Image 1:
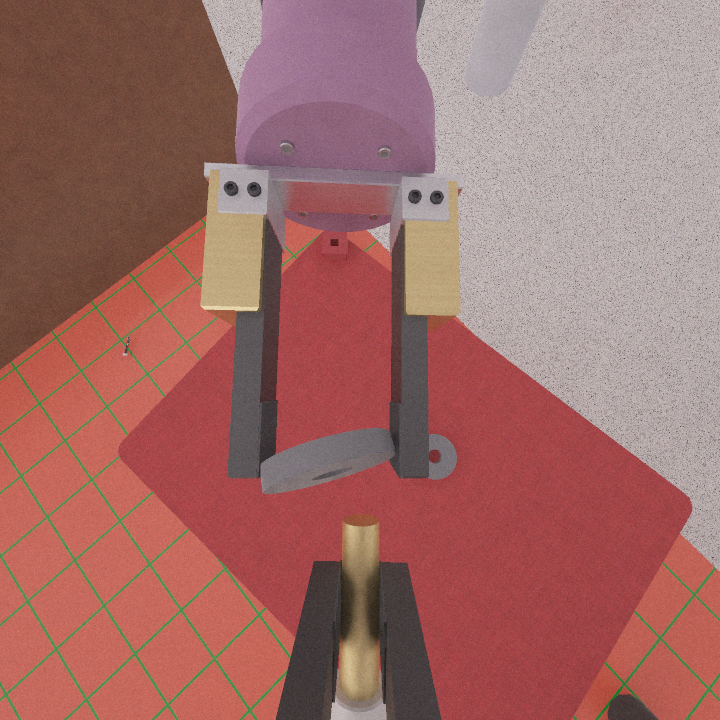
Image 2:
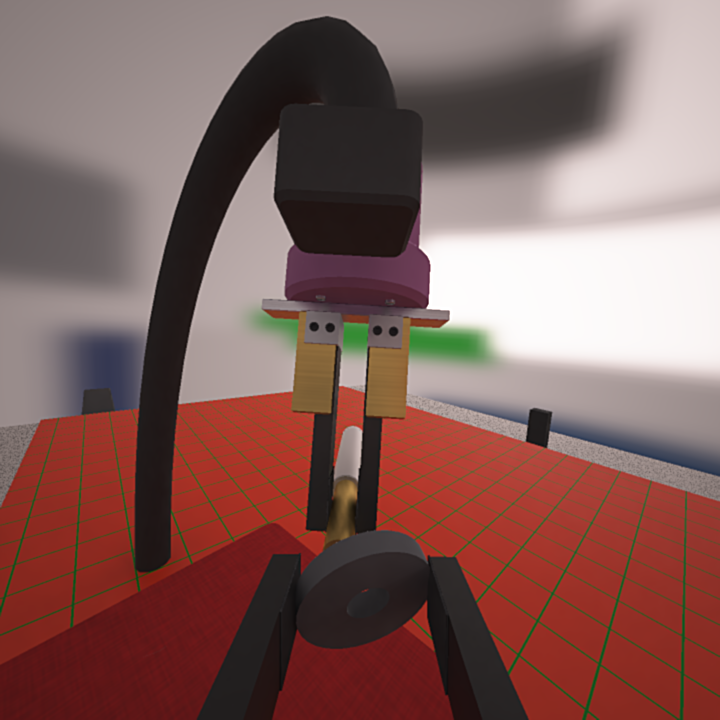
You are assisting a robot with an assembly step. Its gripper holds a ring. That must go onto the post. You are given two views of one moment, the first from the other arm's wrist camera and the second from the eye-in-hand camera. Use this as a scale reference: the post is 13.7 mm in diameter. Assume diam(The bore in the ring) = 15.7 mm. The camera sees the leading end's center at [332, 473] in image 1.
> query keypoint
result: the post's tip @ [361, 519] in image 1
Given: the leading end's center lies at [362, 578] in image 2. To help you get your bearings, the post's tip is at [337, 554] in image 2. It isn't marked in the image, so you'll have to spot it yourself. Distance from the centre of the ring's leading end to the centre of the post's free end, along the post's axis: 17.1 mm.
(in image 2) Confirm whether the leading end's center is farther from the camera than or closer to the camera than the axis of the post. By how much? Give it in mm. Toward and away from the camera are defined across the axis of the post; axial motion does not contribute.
closer, 4.9 mm

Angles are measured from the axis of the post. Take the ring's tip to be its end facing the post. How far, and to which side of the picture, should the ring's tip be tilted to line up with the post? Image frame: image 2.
17° to the right

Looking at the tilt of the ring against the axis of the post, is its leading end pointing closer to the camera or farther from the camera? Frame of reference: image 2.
closer

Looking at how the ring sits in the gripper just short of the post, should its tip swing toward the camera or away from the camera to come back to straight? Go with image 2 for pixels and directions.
Its tip should swing 15° away from the camera.

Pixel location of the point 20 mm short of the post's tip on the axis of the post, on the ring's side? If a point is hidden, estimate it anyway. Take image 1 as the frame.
[361, 463]

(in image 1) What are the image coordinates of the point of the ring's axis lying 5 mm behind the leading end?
[329, 460]

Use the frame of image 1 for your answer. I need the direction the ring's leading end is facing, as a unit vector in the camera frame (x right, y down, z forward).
[0.27, 0.86, -0.42]

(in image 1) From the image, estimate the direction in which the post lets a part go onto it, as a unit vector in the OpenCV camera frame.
[-0.01, 0.98, -0.19]

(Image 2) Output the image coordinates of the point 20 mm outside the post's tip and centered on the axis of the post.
[332, 595]

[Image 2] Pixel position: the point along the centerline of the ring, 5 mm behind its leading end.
[366, 593]

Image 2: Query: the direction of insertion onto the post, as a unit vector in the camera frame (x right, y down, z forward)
[0.02, -0.10, 0.99]

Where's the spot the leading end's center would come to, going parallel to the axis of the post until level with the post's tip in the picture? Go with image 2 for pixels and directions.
[363, 545]

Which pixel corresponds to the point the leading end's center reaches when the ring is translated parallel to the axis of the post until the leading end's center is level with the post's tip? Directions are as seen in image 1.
[331, 524]

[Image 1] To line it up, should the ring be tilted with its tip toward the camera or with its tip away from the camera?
Tilt it 16° with its tip away from the camera.

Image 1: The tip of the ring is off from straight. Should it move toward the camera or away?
away

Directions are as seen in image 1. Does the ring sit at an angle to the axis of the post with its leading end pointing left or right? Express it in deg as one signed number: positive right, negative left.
16
